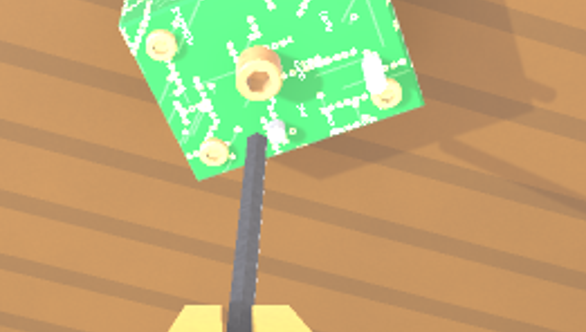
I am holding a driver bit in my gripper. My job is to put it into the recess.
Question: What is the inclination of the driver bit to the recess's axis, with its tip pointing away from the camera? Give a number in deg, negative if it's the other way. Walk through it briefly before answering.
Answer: Tip at [257, 141]
30 mm back along its center line: [246, 252]
If it were straight, that would be at [259, 252]
The difference has a component of 0.9 px away from the camera
At about 5.55 px/mm, that's 0.9 / 5.55 = 0.2 mm
Its rear end leans asin(0.2 / 30) = 0° that way
Answer: 0
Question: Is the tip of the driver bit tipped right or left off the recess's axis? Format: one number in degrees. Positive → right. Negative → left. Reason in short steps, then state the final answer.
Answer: Tip at [257, 141]
30 mm back along its center line: [246, 252]
If it were straight, that would be at [259, 252]
The difference has a component of 12.1 px left
At about 7.06 px/mm, that's 12.1 / 7.06 = 1.7 mm
Its rear end leans asin(1.7 / 30) = 3° that way, so its tip points right
Answer: 3
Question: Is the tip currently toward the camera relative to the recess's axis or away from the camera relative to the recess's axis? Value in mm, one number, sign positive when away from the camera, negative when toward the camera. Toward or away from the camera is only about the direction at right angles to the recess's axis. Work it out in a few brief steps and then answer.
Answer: Tip at [257, 141], recess at [258, 81]
Gap along the axis ≈ 3.8 mm
Pushed straight in, it lands at [257, 129]
Its miss has a component of 47.7 px away from the camera
Scale that way ≈ 5.19 px/mm
Offset = 47.7 / 5.19 = 9.2 mm
Answer: 9.2
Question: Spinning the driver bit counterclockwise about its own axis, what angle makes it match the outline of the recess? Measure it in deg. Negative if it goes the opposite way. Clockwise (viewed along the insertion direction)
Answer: 23
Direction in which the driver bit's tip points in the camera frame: [0.10, -0.57, 0.82]
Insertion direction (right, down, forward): [0.04, -0.57, 0.82]
